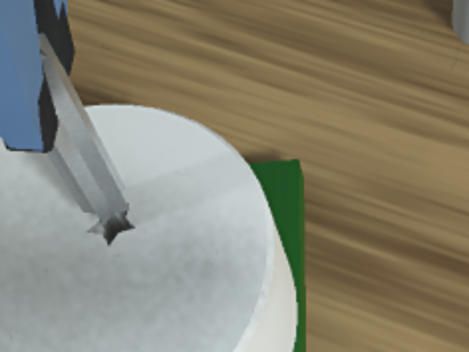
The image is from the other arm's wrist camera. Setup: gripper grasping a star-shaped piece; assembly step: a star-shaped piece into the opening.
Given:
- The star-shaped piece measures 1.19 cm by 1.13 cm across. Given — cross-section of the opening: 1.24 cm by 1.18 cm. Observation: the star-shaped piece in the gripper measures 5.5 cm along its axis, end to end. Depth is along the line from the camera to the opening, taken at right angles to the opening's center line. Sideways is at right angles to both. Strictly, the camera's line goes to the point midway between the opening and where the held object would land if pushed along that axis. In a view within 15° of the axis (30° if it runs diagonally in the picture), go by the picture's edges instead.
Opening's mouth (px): (111, 223)
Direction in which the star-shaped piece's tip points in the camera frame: [0.10, 0.56, 0.82]
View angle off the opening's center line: 37°
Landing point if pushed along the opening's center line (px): (112, 212)
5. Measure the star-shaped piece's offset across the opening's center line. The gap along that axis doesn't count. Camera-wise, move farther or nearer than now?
Nearer
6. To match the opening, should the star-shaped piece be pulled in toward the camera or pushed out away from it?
Pulled in
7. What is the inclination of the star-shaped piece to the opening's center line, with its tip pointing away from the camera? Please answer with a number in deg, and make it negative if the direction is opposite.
0
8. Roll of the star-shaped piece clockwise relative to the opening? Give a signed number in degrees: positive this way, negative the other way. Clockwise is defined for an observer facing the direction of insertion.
+2
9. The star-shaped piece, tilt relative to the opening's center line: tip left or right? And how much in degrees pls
2° left
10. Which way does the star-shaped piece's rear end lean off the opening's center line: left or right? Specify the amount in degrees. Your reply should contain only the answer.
2° right
